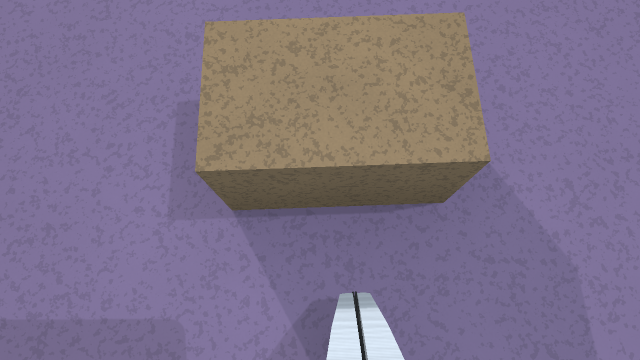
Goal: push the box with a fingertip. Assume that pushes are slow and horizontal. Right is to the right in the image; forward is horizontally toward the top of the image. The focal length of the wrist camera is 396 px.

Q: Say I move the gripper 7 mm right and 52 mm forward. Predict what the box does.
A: It slides, and turns counterclockwise by about 15° (seen from above).

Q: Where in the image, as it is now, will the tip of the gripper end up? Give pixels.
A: (370, 156)

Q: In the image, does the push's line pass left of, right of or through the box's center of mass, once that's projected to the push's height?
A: Right of it
